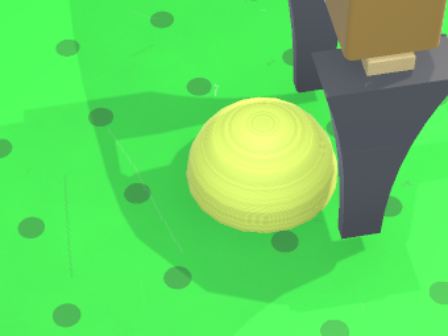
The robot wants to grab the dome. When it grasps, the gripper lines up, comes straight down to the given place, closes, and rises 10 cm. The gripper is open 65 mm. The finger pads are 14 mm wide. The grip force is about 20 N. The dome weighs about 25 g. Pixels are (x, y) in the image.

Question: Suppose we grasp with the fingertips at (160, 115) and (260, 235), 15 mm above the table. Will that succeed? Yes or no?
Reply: No
